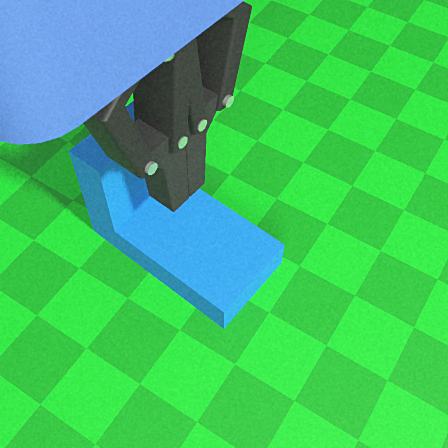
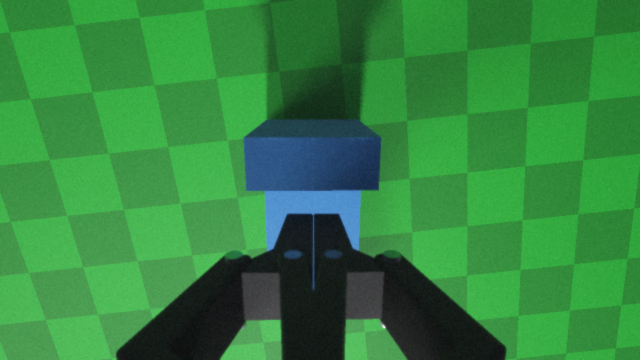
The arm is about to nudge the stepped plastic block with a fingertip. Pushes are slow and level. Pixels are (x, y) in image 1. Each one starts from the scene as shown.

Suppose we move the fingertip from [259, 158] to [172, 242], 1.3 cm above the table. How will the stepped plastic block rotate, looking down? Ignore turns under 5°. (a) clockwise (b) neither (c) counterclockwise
a

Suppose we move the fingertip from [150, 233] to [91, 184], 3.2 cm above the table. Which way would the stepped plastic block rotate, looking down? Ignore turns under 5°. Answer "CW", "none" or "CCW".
CW
